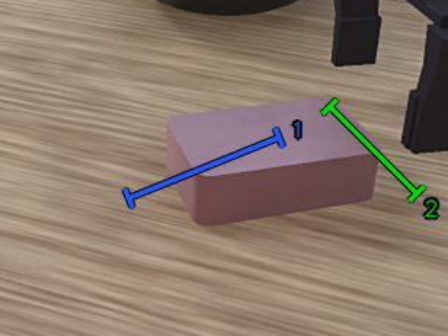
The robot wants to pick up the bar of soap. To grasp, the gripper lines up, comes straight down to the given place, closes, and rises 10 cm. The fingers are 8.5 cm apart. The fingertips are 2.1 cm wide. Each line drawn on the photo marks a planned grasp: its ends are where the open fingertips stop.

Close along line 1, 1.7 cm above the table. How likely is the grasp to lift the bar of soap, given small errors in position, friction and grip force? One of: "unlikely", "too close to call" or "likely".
unlikely
